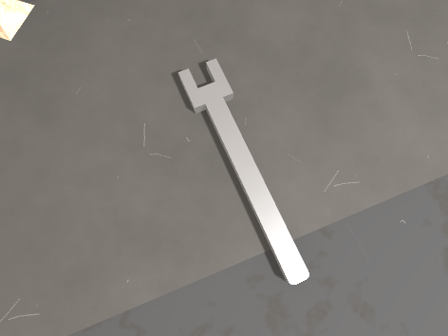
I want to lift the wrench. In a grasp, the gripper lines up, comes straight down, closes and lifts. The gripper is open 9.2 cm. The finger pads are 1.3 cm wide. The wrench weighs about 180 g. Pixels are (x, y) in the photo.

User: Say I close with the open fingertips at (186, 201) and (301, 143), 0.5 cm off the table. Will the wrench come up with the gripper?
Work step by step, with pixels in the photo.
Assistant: Way in: clear.
The fingers overlap it by 0.4 cm from their tips.
Width at the pads: 1.4 cm
Once gripped, the pads press on it head-on.
Weight: about 180 g
Center of mass: (238, 154), 1.3 cm horizontally from the middle of where it's gripped
The pads can hold that.
Answer: Yes
